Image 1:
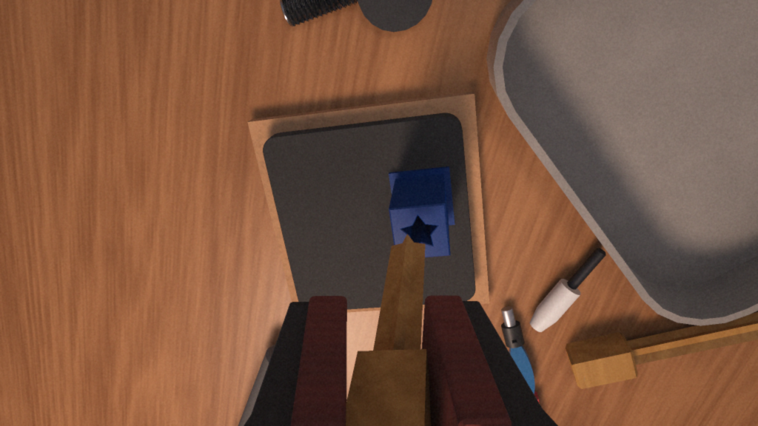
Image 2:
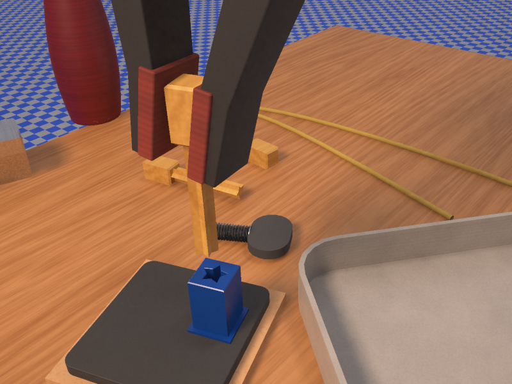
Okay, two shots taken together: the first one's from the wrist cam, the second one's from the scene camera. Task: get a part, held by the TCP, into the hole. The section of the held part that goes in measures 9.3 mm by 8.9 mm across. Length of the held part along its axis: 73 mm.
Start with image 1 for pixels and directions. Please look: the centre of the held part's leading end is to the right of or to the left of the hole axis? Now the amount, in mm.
Left, 2.7 mm

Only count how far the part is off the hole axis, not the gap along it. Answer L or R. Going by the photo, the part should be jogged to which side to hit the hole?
R

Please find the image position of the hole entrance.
(419, 232)

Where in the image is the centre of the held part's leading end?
(408, 249)

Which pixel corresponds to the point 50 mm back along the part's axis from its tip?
(395, 373)

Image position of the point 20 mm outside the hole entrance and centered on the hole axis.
(417, 266)

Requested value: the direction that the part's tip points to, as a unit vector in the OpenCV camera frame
[0.10, -0.40, 0.91]

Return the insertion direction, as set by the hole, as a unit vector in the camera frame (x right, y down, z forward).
[0.10, -0.40, 0.91]

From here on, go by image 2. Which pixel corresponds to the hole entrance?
(214, 273)

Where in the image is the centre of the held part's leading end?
(206, 250)

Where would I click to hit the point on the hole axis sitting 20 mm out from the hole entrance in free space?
(210, 235)

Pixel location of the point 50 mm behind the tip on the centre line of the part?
(195, 140)

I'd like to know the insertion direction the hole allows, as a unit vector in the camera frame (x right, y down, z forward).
[0.03, 0.84, 0.54]

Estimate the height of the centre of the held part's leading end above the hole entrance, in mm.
11.4 mm

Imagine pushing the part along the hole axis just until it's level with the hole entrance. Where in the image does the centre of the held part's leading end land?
(209, 271)

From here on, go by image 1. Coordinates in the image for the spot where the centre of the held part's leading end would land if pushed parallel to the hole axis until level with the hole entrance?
(410, 232)

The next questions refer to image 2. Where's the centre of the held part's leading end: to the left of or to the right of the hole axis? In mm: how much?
Left, 2.1 mm

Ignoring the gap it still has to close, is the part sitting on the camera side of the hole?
No

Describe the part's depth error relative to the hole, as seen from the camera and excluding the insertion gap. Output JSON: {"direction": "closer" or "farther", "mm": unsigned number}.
{"direction": "farther", "mm": 1.7}
